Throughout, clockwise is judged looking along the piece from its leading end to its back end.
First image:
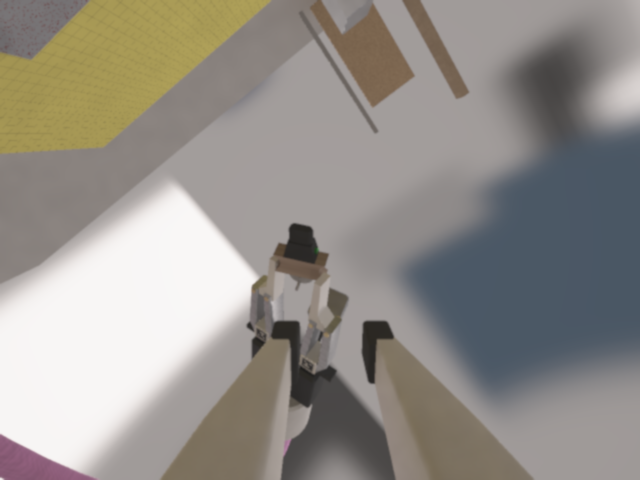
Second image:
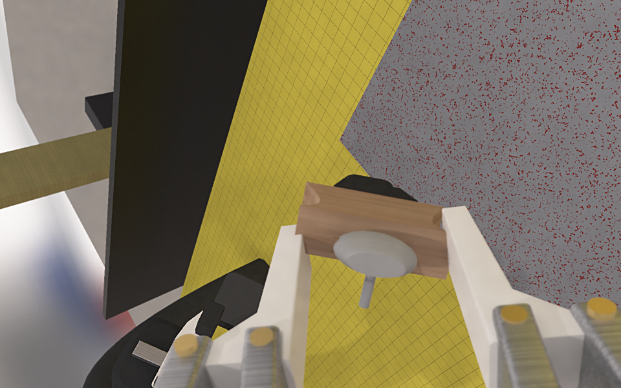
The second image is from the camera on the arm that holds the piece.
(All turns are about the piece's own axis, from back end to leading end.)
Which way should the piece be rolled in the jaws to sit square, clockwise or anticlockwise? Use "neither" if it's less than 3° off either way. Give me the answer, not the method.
Clockwise
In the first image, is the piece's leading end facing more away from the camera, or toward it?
Toward
